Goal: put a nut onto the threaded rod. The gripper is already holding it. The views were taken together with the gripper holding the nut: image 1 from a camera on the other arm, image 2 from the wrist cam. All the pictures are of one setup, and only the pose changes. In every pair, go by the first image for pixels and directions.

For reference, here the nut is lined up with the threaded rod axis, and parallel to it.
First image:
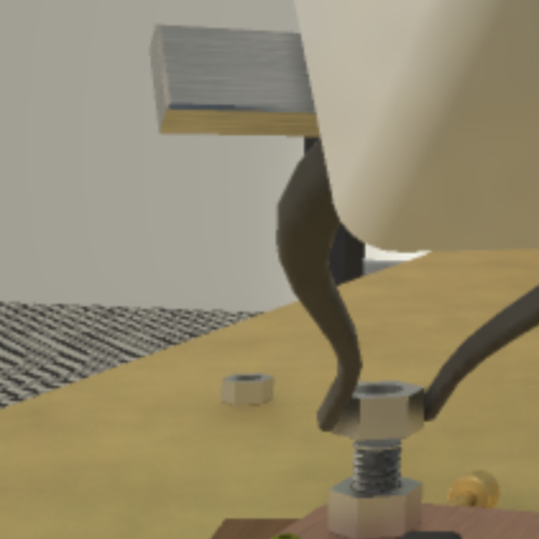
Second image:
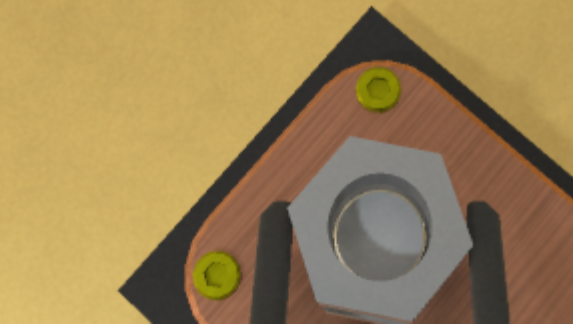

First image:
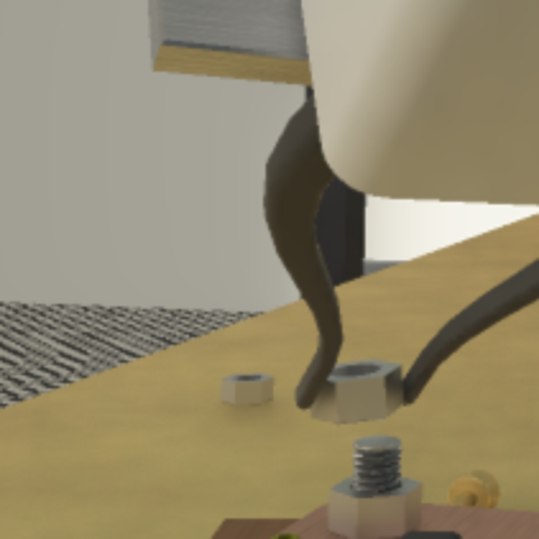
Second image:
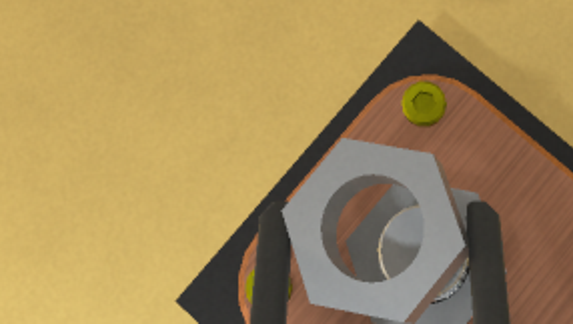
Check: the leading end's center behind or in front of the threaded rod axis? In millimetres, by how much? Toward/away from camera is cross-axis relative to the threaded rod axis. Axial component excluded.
0.0 mm
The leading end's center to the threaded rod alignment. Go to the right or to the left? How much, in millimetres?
4.0 mm right
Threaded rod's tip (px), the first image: [377, 441]
